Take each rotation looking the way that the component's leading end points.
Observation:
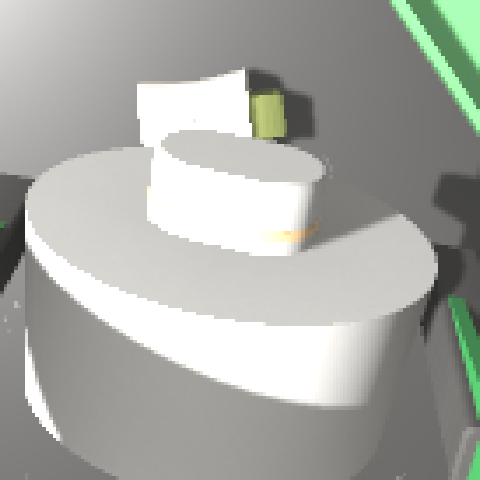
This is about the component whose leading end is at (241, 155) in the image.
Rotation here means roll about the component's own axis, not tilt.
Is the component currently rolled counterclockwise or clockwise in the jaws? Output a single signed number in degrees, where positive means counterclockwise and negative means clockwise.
8
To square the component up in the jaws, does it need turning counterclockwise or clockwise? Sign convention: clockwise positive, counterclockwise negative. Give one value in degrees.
8
